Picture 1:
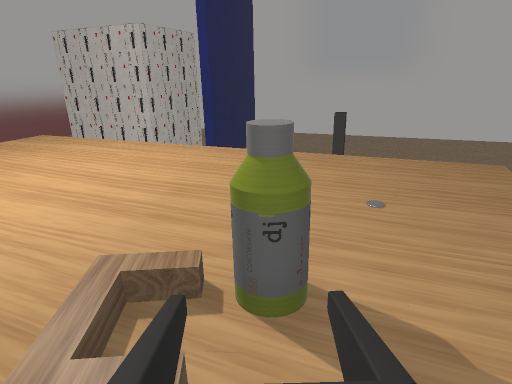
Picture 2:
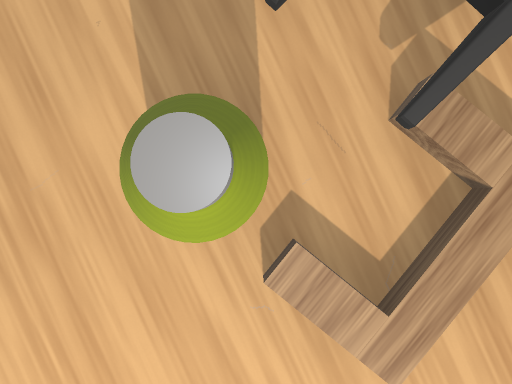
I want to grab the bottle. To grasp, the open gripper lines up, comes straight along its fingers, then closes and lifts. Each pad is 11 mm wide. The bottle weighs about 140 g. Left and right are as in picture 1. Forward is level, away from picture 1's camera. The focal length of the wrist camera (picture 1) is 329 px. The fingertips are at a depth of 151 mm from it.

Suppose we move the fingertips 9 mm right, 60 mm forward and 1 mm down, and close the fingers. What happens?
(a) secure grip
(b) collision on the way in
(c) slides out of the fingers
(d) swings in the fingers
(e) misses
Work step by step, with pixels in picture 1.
Open fingertips: (219, 242) and (322, 239)
Their height above the table: 45 mm
Way in: clear.
The fingers overlap it by 18 mm from their tips.
Width at the pads: 47 mm
Once gripped, the pads press on it about 20° from head-on.
Weight: about 140 g
Center of mass: (270, 227)
The pads can hold that.
Answer: a
